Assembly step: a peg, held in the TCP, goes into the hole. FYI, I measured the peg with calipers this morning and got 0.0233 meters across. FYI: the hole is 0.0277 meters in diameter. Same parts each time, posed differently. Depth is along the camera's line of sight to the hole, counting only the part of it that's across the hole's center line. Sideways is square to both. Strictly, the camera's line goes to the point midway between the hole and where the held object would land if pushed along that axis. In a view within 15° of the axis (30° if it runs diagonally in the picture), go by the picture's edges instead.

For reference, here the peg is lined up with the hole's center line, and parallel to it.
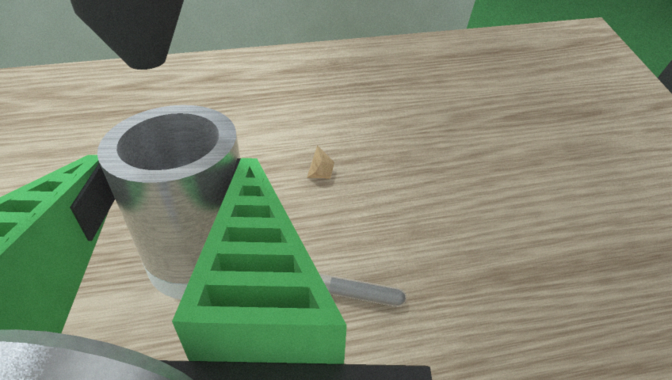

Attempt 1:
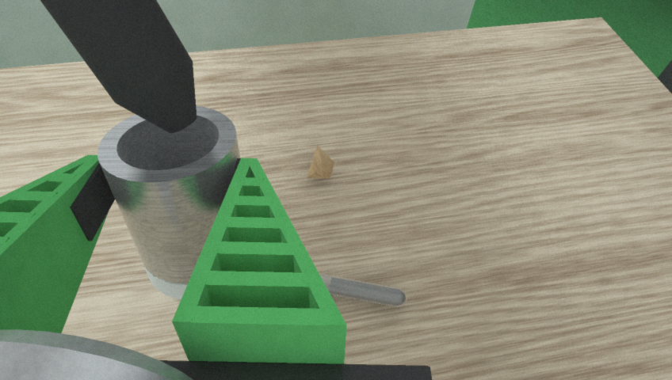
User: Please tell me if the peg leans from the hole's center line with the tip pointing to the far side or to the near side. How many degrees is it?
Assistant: 17 deg to the near side
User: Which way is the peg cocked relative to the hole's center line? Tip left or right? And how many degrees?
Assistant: 18 deg right
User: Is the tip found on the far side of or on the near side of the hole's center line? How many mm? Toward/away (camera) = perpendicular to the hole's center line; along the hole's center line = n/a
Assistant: 3 mm to the far side
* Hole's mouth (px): (169, 139)
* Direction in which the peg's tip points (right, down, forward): [0.38, 0.77, 0.51]

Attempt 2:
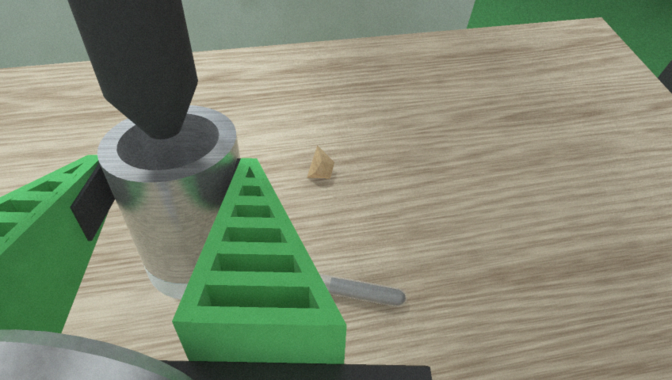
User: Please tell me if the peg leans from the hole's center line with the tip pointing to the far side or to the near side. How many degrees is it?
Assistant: 0 deg
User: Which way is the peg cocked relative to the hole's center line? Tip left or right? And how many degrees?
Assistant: 0 deg
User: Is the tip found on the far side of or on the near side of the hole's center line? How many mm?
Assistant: 0 mm
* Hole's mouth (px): (169, 139)
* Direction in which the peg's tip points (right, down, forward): [-0.02, 0.75, 0.66]

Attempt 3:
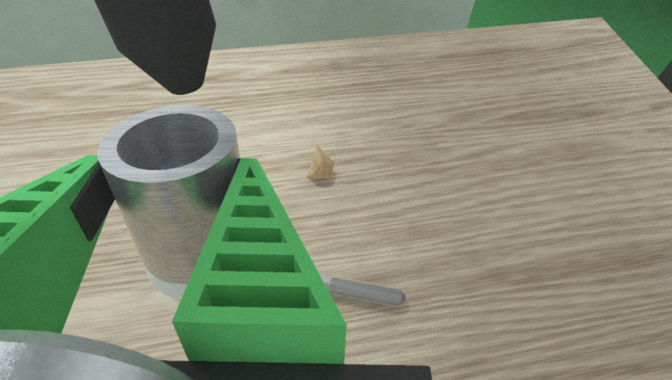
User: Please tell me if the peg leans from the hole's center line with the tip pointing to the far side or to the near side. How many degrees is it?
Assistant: 0 deg
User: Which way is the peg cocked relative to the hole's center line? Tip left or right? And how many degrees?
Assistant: 7 deg right
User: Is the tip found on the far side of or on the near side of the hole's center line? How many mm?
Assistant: 3 mm to the near side
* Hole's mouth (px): (169, 139)
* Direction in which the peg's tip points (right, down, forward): [0.09, 0.71, 0.70]

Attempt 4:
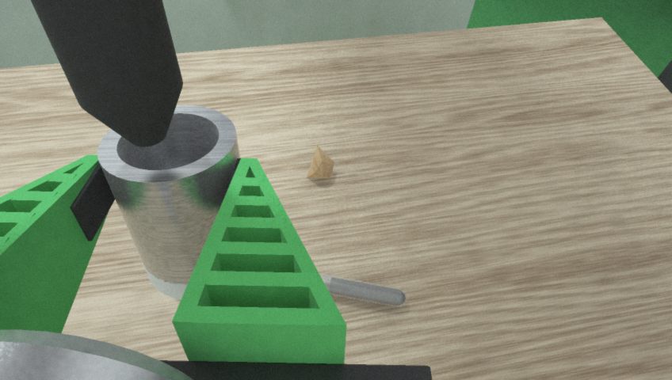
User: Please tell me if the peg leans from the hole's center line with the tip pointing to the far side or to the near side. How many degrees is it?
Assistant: 3 deg to the far side
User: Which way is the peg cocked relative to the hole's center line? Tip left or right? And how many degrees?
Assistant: 1 deg right
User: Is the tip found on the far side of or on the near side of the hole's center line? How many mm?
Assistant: 8 mm to the near side
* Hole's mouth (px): (169, 139)
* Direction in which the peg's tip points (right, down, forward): [-0.02, 0.71, 0.71]

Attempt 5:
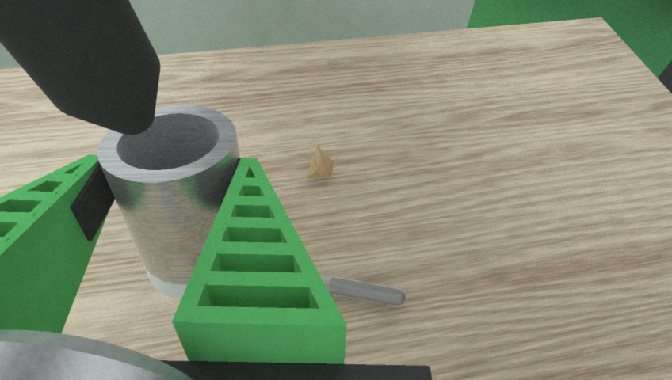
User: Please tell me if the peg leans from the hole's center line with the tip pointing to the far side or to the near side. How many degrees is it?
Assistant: 12 deg to the far side
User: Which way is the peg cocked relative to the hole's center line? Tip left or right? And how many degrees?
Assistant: 11 deg right
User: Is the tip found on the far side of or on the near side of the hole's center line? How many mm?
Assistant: 10 mm to the near side
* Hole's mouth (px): (169, 139)
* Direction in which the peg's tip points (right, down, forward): [0.07, 0.54, 0.84]
